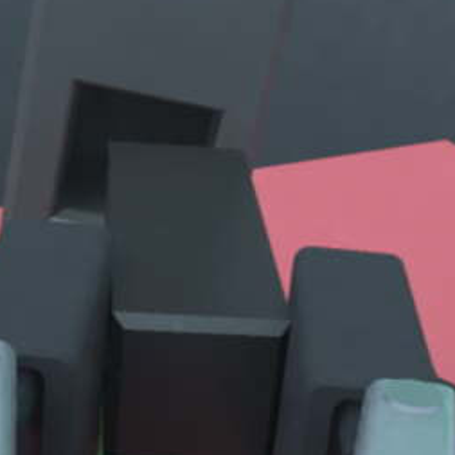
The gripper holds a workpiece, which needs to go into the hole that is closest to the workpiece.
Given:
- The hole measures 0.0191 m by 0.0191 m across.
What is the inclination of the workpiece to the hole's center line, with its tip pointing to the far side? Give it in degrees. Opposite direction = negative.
1.4

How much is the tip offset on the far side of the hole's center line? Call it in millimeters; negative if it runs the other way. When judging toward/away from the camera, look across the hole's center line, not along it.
2.3

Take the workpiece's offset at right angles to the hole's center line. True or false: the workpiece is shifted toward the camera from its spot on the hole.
False

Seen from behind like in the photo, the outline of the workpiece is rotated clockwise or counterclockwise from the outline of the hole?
counterclockwise

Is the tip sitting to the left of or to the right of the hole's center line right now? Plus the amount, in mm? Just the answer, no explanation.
5.2 mm right

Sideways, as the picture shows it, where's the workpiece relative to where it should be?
Too far right

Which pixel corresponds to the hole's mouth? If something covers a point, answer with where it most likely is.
(135, 167)

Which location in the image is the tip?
(170, 204)

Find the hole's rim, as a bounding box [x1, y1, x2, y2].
[51, 82, 222, 247]

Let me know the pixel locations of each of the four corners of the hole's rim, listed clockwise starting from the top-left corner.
(74, 82), (222, 113), (191, 247), (51, 219)

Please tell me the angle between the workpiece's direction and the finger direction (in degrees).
7.0

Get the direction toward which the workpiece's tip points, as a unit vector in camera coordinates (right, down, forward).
[-0.05, -0.48, 0.87]

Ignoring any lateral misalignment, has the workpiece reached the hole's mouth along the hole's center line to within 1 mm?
no

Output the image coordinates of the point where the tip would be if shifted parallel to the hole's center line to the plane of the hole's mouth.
(172, 189)

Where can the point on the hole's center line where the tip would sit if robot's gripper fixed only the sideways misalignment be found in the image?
(132, 182)

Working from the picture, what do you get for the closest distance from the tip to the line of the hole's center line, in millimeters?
5.7
